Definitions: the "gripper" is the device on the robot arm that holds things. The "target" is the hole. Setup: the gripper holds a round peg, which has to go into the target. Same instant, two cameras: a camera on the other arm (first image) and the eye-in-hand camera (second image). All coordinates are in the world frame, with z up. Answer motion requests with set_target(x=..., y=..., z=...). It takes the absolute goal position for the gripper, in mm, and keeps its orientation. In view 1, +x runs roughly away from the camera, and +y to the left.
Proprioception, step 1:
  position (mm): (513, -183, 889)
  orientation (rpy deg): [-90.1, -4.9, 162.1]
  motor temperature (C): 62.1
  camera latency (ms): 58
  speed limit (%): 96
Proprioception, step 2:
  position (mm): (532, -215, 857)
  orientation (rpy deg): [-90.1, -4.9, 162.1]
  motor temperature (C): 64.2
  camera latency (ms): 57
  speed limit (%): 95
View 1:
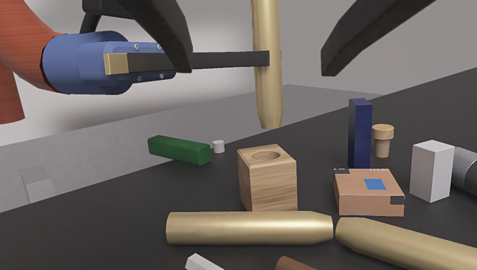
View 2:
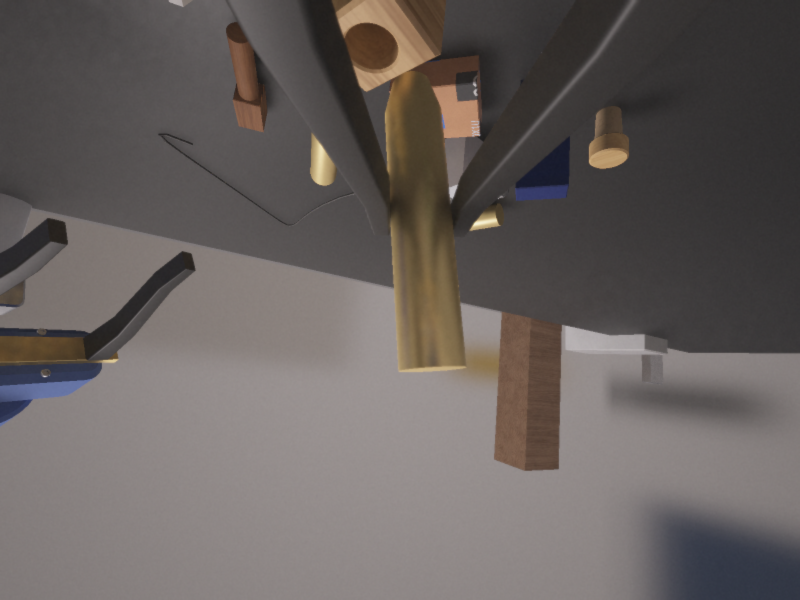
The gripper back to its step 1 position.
set_target(x=513, y=-183, z=889)
